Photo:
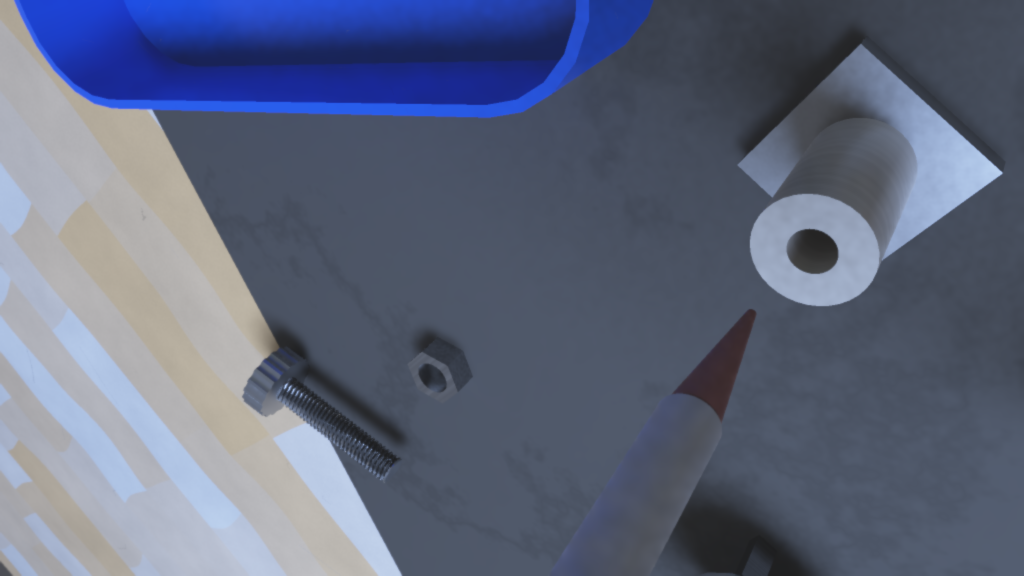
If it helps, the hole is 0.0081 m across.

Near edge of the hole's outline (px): (823, 232)
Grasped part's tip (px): (751, 313)
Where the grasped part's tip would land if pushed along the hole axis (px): (786, 256)
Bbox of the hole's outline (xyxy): [786, 228, 838, 274]
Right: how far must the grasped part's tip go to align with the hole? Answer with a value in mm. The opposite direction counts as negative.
3.1
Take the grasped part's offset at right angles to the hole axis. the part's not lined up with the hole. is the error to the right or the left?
to the left
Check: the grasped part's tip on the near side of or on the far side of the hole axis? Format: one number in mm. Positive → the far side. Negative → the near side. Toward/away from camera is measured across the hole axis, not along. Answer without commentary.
3.0
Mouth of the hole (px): (812, 251)
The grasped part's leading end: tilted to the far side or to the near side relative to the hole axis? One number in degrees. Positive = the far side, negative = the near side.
1
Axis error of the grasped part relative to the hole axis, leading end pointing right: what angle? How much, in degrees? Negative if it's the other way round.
-1
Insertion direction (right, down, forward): [0.51, -0.48, 0.71]
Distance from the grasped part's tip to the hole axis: 4.3 mm
